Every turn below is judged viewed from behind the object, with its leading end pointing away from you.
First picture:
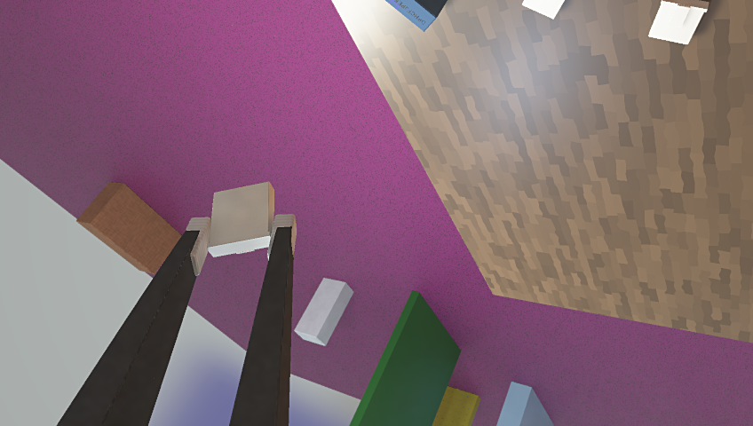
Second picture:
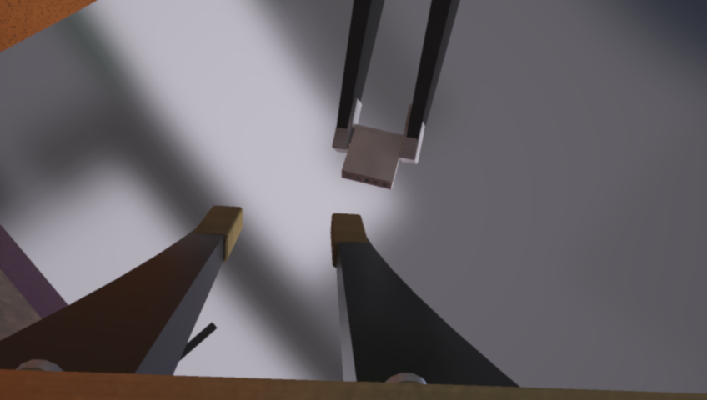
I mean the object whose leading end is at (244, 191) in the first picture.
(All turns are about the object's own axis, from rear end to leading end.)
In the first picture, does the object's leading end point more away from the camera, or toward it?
away
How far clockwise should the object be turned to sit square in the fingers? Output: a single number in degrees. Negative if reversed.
+12
